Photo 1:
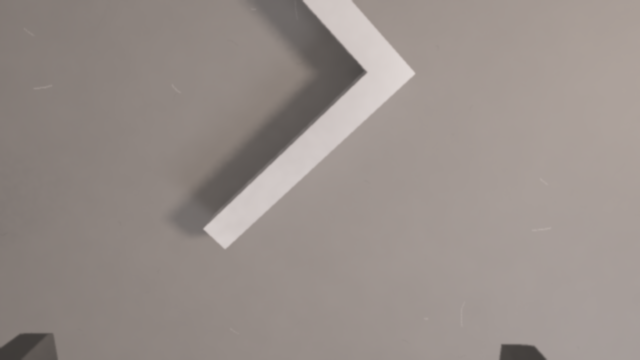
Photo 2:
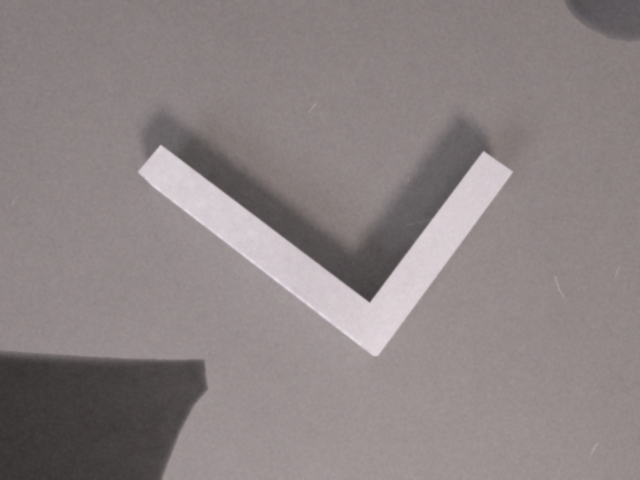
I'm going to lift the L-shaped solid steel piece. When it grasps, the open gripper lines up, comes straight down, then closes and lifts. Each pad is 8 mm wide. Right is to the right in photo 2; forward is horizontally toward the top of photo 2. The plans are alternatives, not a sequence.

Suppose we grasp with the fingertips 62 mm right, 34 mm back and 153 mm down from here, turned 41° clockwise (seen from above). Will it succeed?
No

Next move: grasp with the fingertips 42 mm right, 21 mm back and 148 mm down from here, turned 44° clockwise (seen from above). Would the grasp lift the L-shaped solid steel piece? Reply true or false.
true

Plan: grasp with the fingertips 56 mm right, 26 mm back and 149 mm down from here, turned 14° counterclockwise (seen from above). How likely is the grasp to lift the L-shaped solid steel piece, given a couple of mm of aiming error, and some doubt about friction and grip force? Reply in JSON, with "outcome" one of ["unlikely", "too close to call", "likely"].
{"outcome": "too close to call"}

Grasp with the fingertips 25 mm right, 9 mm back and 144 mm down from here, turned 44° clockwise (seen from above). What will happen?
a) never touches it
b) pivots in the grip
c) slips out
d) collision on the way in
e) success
e

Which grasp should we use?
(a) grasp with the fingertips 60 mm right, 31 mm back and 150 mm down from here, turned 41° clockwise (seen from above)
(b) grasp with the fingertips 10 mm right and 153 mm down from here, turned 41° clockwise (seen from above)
(b)

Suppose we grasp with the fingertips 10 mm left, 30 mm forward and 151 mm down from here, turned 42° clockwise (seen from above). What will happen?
It swings in the fingers, since they grip too far from its center of mass.

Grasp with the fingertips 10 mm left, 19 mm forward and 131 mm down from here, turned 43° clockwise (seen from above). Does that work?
No.

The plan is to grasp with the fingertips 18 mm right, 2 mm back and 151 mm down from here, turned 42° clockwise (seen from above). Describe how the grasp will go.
It's held firmly, and lifts cleanly.

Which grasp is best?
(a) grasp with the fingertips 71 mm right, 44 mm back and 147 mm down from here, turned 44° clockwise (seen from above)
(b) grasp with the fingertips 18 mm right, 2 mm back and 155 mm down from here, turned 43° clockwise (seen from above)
(b)

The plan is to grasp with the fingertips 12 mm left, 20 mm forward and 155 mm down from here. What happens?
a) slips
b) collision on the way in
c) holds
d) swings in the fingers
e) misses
d

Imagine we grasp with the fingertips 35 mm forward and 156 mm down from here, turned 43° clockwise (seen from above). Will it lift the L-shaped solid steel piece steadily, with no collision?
No
